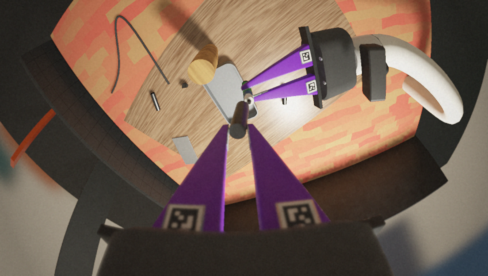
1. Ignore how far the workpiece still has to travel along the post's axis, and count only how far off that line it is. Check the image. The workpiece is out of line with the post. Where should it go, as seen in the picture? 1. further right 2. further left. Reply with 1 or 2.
1

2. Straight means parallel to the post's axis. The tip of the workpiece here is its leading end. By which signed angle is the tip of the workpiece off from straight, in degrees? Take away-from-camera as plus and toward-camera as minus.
+3°

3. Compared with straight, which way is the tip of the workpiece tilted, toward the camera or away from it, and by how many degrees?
Away from the camera, 3°

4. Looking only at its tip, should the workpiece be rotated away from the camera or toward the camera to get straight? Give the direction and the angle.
Toward the camera, 3°

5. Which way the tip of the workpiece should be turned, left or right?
It should be turned to the left.

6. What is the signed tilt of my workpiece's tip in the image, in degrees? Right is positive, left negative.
6°

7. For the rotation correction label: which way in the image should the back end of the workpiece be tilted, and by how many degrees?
Right, 6°
